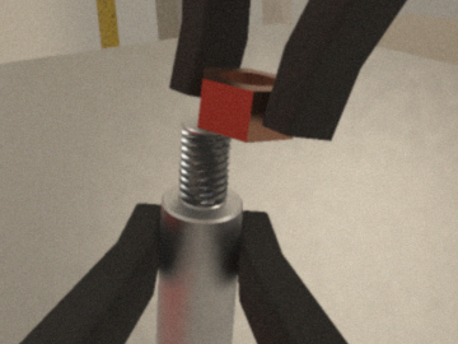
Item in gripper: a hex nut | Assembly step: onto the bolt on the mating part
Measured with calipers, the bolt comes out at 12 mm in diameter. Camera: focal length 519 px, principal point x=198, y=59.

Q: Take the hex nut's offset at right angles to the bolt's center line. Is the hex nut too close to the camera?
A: Yes.
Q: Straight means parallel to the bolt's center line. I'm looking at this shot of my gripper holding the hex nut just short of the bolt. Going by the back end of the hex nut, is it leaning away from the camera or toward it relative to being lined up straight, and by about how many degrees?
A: Away from the camera, 3°
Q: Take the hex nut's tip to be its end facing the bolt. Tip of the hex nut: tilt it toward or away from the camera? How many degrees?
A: Away, 3°
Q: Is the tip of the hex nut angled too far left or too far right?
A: Too far left
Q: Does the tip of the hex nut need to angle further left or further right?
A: Further right
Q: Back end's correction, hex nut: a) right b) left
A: b
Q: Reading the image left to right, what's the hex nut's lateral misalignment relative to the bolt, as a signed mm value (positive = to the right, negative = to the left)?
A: +8.0 mm
